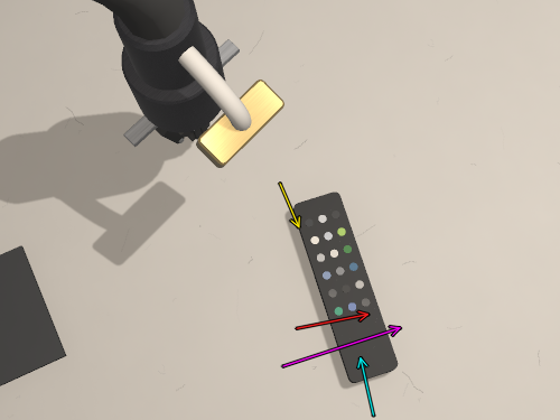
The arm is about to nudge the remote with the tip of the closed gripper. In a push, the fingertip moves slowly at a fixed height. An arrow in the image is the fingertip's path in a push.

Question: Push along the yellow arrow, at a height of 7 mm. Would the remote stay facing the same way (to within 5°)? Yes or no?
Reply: Yes
